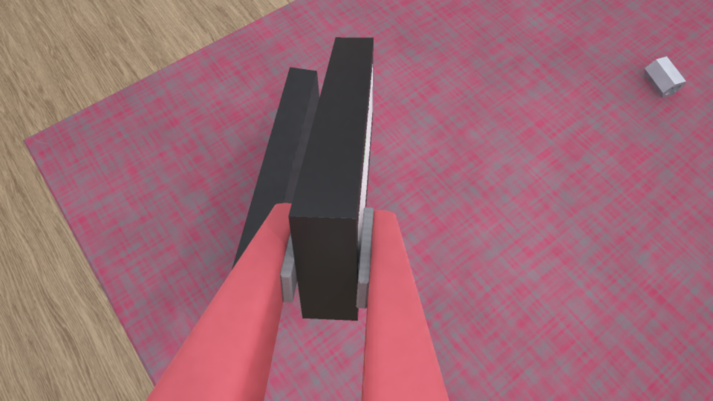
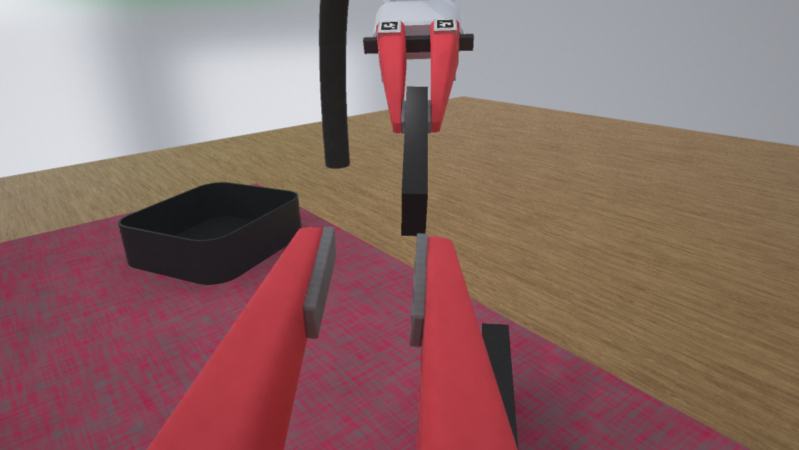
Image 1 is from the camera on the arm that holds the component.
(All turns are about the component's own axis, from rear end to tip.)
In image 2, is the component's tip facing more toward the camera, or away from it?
toward
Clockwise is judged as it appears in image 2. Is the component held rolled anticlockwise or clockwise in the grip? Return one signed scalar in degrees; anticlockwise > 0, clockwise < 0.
-3
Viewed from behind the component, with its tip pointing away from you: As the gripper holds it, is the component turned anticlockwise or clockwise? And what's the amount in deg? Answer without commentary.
anticlockwise, 3°
